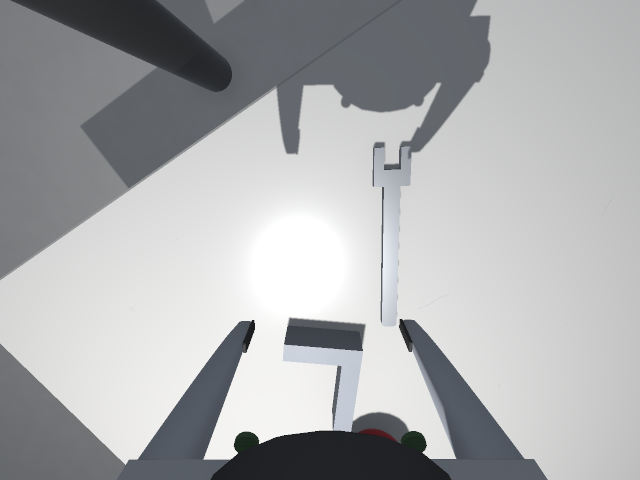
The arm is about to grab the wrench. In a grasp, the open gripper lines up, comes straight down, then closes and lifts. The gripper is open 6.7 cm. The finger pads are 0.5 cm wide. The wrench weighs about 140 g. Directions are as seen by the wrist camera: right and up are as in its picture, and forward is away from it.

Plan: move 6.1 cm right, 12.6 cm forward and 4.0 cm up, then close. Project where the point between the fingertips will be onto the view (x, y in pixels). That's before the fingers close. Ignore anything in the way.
[395, 238]

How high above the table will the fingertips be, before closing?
0.5 cm

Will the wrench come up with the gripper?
Yes

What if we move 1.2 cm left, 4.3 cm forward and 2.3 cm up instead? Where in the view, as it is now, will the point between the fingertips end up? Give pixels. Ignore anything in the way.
[305, 266]

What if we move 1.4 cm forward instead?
[326, 316]

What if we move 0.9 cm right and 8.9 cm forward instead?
[336, 292]
